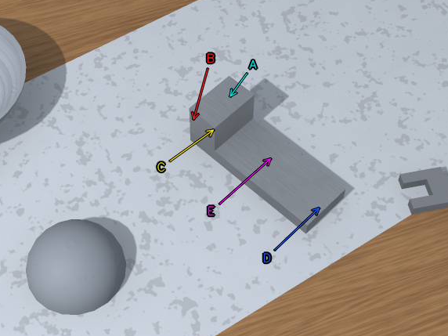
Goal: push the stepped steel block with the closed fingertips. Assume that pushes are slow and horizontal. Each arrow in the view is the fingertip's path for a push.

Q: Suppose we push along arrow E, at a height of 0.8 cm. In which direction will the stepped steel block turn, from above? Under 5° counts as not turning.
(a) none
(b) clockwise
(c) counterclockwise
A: c
